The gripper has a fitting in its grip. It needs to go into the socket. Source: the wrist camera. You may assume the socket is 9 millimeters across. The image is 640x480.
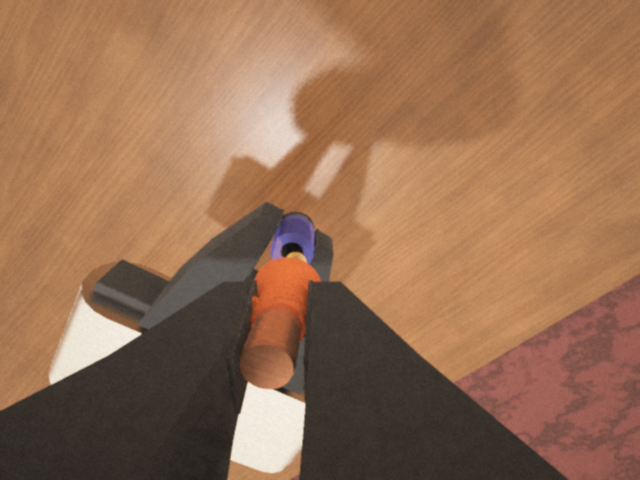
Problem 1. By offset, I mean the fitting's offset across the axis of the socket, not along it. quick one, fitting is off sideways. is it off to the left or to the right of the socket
to the right

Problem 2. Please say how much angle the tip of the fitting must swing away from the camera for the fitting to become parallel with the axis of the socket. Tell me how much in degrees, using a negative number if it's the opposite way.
-8

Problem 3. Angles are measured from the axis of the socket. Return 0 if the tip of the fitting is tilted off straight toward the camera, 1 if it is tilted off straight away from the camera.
1

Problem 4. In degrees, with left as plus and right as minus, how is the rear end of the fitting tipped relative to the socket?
+3°
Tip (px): (295, 261)
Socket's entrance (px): (292, 252)
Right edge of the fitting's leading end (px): (306, 263)
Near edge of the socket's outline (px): (293, 242)
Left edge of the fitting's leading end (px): (285, 260)
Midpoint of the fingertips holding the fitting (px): (284, 303)
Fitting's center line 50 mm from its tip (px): (274, 340)
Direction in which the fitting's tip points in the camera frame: [0.04, -0.31, 0.95]
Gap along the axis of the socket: 7 mm
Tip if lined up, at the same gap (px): (290, 261)
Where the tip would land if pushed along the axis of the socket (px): (297, 252)
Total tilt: 8 deg
